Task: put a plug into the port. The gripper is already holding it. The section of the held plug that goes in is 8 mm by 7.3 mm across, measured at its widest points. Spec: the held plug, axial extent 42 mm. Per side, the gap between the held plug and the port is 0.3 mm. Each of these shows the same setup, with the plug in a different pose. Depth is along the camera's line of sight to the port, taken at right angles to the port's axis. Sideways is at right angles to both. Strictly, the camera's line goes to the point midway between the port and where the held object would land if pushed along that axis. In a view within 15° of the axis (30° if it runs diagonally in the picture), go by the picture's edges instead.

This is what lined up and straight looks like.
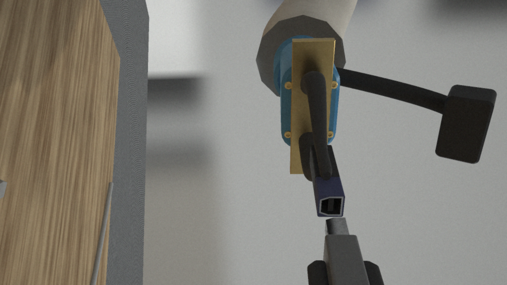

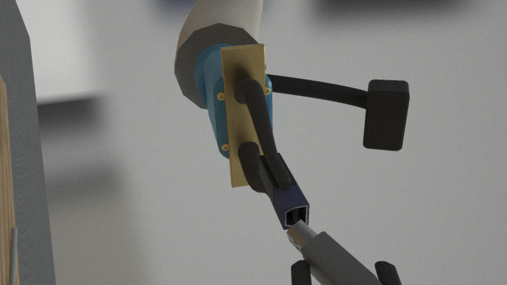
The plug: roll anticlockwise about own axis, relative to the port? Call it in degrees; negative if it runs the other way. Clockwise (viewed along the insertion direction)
16.1

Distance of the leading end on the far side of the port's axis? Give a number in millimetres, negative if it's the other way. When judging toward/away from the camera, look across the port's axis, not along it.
1.0

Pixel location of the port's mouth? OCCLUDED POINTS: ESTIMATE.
(296,216)

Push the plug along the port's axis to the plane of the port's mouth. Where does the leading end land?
(290,221)

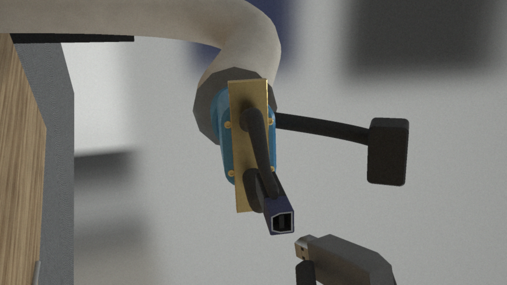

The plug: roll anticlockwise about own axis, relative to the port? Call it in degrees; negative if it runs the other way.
1.8

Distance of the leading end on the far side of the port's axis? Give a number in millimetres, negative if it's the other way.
2.8

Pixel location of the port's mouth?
(282,222)

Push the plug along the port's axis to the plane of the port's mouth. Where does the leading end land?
(292,224)

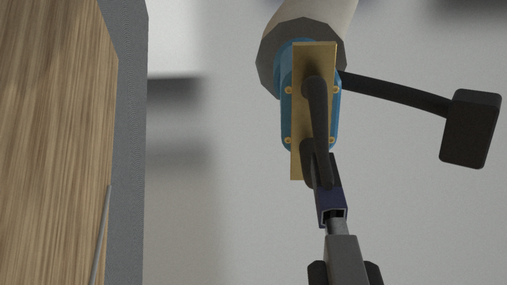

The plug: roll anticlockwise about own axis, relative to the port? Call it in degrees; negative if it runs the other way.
0.0

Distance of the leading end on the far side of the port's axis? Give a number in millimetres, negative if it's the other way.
-0.1

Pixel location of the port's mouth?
(333,217)

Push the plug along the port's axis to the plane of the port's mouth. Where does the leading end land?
(333,217)

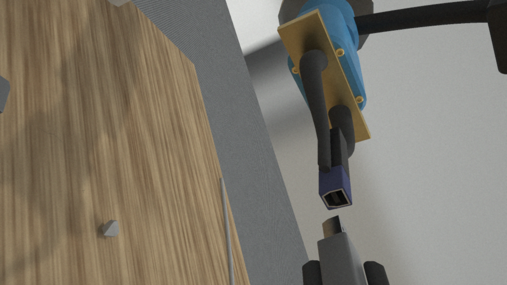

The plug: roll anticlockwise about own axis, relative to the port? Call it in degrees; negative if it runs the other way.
2.3

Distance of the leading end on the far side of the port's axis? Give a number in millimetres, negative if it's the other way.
0.9

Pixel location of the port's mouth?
(335,199)

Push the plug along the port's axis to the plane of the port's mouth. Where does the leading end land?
(332,200)

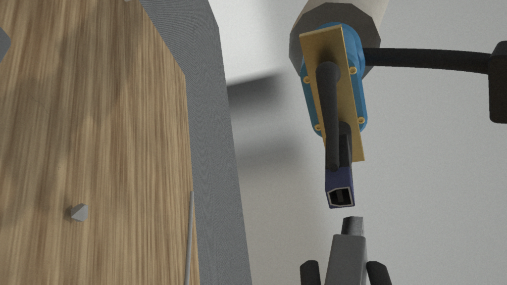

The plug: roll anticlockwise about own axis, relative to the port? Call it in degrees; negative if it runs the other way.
-4.3

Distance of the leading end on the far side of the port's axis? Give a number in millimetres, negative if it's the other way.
1.3

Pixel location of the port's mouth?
(339,197)

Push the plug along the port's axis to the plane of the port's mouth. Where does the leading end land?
(352,199)

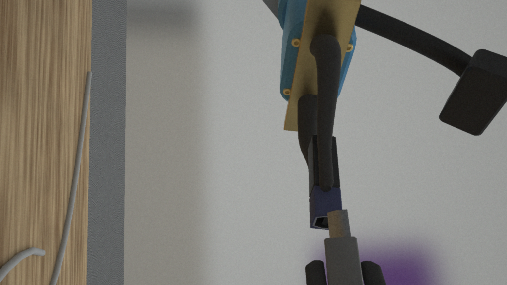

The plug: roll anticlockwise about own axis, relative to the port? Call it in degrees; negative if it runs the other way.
16.9

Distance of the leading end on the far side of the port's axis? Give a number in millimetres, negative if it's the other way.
-6.0

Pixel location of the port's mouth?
(326,222)

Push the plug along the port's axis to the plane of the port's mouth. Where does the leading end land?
(337,214)

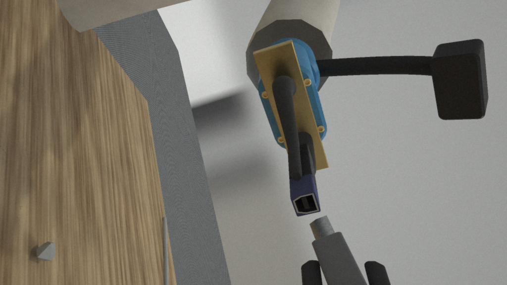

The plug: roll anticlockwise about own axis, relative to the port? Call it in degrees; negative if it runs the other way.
0.5

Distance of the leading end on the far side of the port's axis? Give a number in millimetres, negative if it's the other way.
-2.1

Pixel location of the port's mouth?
(305,204)

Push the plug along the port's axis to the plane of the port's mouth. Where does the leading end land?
(316,199)
